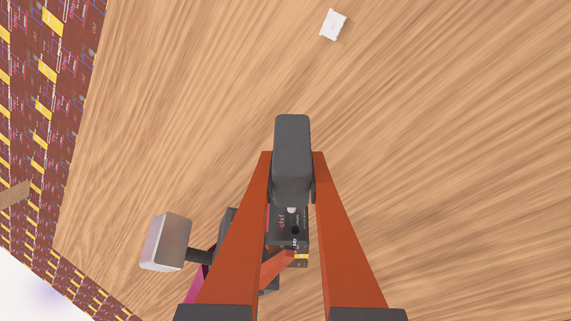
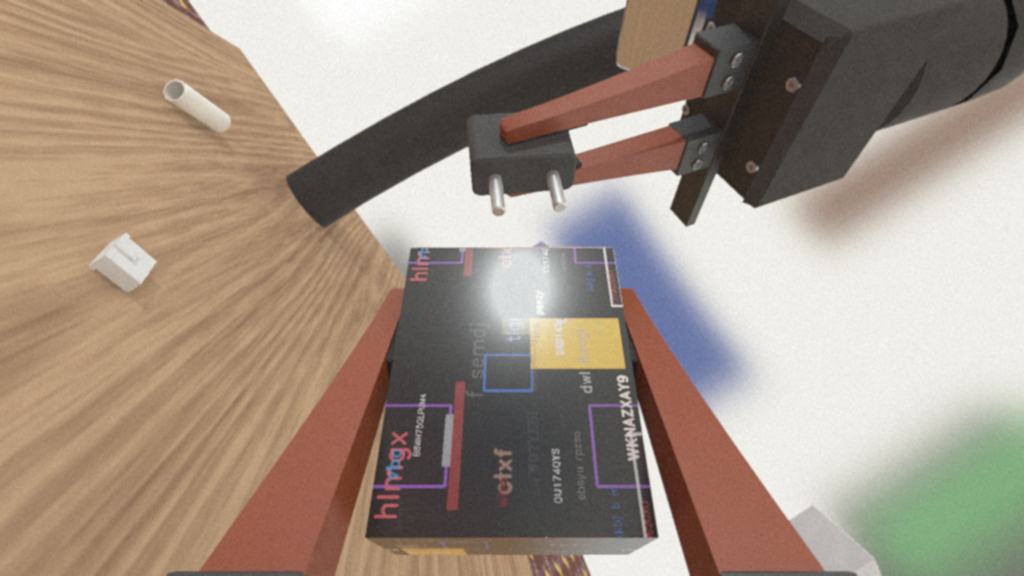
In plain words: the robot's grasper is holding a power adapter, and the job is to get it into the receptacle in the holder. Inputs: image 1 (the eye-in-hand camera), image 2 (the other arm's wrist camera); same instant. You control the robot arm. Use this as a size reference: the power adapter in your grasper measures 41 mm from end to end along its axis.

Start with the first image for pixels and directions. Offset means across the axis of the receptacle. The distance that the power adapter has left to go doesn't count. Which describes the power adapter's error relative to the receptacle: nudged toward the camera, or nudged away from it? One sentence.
It's nudged away from the camera.
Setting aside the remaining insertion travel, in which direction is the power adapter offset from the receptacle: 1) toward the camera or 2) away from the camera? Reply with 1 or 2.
2
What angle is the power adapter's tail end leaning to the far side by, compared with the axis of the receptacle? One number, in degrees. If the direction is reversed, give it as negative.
6
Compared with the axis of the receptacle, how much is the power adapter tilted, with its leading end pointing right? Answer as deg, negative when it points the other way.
-3
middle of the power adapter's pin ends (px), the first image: (291, 193)
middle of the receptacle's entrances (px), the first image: (295, 214)
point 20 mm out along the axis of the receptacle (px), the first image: (294, 201)
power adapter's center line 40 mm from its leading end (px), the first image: (292, 143)
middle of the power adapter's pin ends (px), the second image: (529, 210)
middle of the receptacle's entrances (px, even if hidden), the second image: (536, 283)
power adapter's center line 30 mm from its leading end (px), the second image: (519, 150)
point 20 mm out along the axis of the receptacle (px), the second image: (534, 229)
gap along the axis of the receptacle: 26.6 mm
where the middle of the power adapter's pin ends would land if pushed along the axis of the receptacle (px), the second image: (531, 280)
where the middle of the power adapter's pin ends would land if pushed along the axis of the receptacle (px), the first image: (293, 212)
